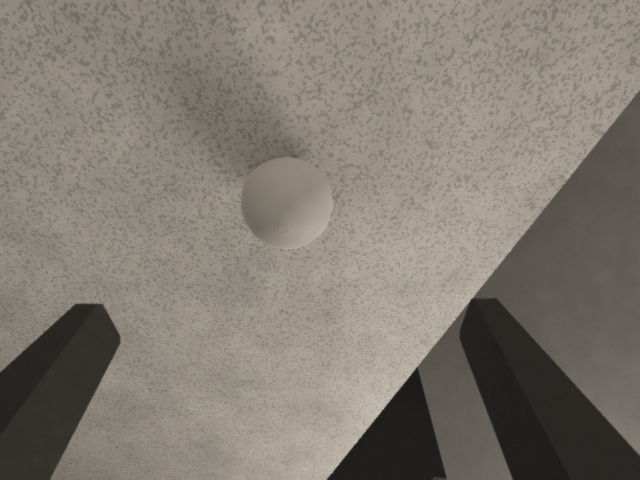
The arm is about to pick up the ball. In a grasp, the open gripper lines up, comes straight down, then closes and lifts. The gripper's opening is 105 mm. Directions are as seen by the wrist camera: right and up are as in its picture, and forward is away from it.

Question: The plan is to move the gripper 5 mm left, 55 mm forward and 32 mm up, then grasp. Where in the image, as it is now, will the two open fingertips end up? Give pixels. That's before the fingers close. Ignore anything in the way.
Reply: (172, 222) and (402, 219)

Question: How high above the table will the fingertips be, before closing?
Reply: 45 mm

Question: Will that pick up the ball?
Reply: No.
